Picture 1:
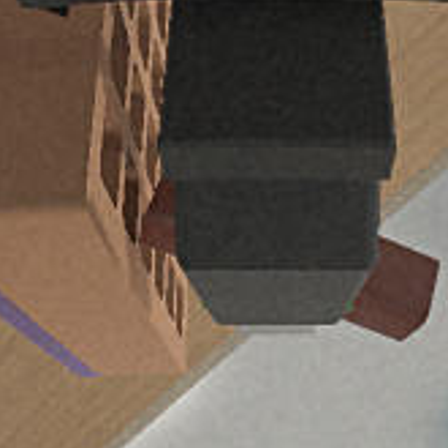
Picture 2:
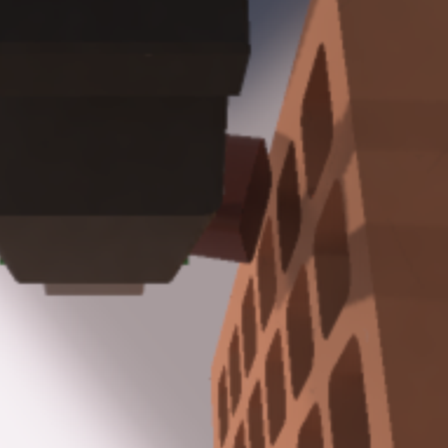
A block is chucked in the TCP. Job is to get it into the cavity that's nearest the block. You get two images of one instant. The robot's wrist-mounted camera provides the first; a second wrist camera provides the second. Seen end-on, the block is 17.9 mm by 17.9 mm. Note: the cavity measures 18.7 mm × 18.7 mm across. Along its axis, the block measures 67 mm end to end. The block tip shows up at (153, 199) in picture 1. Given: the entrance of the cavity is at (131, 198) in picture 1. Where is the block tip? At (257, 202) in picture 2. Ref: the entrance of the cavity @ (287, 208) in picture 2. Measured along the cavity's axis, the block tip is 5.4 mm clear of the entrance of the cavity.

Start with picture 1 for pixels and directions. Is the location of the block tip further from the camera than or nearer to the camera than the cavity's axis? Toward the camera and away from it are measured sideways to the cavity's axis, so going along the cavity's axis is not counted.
nearer

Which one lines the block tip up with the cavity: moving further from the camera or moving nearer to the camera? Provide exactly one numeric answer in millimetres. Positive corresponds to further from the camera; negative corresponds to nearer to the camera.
+1.0

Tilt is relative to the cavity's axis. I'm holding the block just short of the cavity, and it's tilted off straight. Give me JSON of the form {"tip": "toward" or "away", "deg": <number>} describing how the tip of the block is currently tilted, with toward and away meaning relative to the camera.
{"tip": "toward", "deg": 6}

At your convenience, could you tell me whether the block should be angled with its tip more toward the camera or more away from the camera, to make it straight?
Away

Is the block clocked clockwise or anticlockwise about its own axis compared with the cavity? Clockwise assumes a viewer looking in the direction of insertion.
clockwise

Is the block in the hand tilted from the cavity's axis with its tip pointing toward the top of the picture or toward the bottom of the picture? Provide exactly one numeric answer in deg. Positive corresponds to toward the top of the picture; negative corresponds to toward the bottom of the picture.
+21
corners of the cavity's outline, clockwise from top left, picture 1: (126, 144), (140, 178), (136, 250), (121, 221)
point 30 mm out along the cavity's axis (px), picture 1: (261, 196)
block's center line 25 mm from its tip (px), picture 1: (255, 236)
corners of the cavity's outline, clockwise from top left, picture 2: (293, 130), (302, 226), (282, 282), (275, 192)
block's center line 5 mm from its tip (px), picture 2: (228, 199)
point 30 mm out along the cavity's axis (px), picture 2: (114, 208)
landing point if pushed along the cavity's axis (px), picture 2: (288, 202)
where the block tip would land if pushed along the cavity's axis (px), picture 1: (130, 199)

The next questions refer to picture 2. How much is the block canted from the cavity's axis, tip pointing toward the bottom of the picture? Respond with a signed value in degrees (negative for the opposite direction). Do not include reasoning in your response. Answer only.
+8

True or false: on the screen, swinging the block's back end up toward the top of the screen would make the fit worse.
True
